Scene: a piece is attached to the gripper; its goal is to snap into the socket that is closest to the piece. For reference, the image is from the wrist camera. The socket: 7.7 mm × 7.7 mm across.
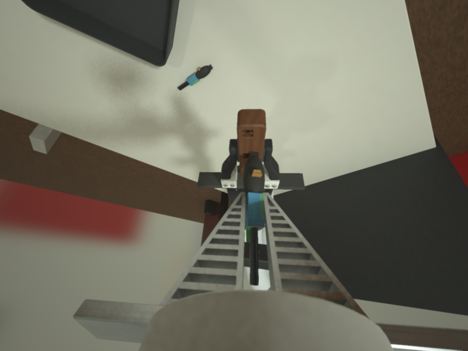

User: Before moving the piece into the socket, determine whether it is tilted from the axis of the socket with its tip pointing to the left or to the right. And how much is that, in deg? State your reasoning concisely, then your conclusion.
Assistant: Tip at x=253, y=153
50 mm back along its center line: x=253, y=210
If it were straight, that would be at x=253, y=210
The difference has a component of 0.0 px to the right
At about 1.38 px/mm, that's 0.0 / 1.38 = 0.0 mm
Its tail end leans asin(0.0 / 50) = 0° that way
So: 0 degrees
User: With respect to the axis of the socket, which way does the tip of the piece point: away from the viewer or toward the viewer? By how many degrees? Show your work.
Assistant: If it were straight, the piece would be seen about 56° from end-on
It's seen about 56° from end-on
Its tail end leans 56 - 56 = 0°
So: 0 degrees
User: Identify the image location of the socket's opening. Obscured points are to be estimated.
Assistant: x=247, y=156
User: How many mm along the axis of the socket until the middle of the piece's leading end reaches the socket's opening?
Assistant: 0.1 mm
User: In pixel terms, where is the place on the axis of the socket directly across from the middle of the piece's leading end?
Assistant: x=247, y=156
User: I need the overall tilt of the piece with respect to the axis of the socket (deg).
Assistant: 0
